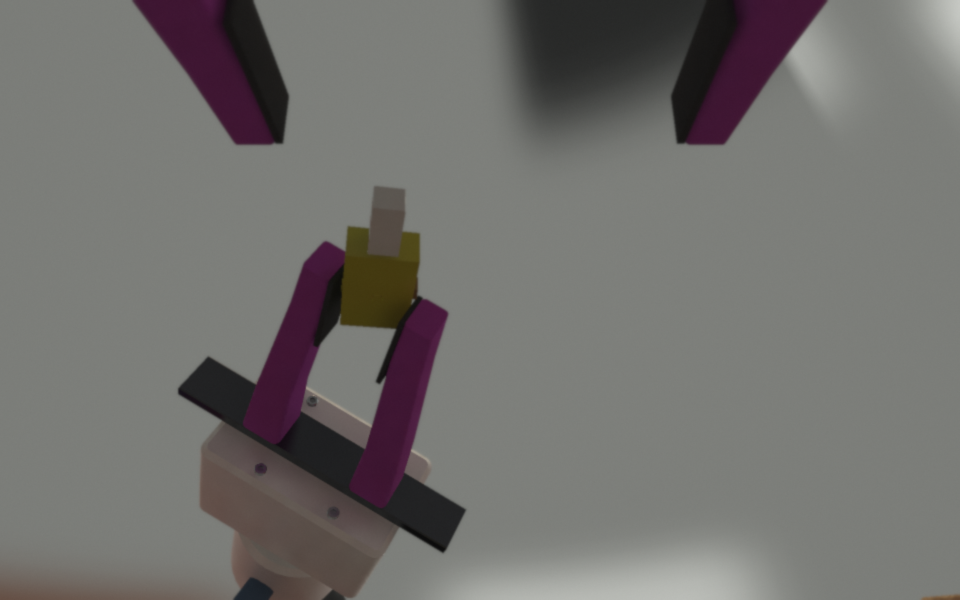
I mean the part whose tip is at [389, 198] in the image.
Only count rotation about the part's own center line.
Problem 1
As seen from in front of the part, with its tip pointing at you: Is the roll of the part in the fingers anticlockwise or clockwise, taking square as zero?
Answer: anticlockwise

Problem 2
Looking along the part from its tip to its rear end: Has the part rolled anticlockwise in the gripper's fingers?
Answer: yes

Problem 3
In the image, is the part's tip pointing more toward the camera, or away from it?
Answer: toward

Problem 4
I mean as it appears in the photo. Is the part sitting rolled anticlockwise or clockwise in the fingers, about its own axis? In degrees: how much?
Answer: anticlockwise, 28°

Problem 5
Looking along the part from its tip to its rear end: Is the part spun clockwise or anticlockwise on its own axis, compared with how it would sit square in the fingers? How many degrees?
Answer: anticlockwise, 28°
